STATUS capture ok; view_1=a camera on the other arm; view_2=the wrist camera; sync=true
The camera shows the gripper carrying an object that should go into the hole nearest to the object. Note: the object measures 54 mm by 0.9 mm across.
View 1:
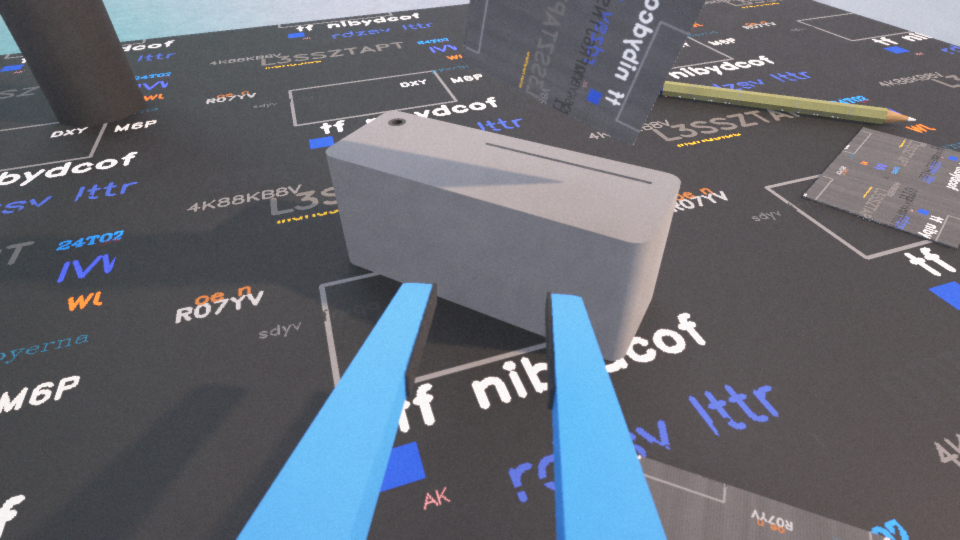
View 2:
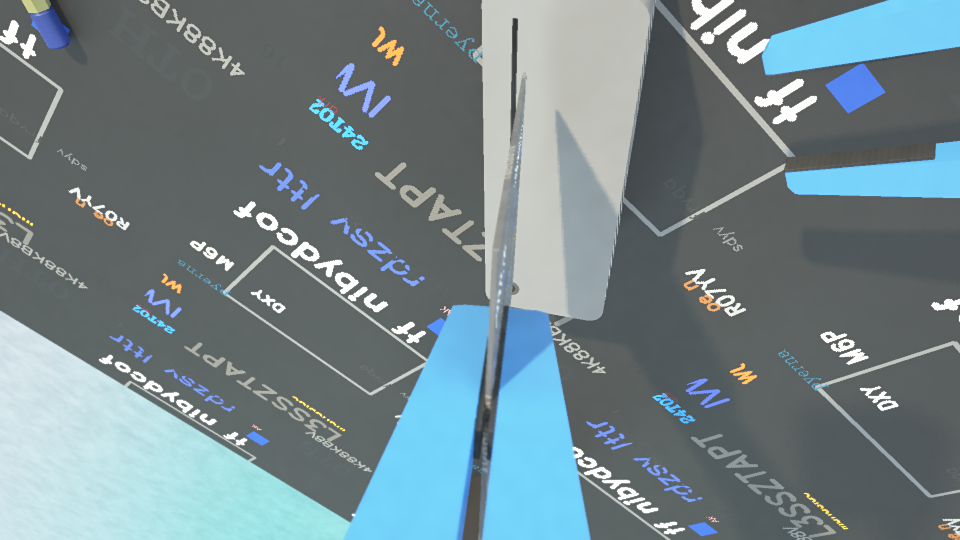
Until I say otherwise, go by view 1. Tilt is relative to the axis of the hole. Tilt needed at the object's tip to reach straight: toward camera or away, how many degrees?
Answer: Toward, 14°
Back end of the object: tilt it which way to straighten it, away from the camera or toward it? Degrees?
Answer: Away from the camera, 14°
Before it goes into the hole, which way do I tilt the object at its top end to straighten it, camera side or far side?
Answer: Far side
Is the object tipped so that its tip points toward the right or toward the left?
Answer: Its tip points toward the left.
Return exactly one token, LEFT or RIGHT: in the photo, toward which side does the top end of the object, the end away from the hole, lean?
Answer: RIGHT
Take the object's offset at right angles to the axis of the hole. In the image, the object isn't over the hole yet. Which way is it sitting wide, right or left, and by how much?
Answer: Left, 6.6 mm
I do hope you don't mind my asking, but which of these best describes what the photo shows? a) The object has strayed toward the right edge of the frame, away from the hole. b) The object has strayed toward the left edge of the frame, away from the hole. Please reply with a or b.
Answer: b
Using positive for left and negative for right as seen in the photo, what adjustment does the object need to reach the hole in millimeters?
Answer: -6.6 mm
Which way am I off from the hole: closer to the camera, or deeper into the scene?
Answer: Closer to the camera.
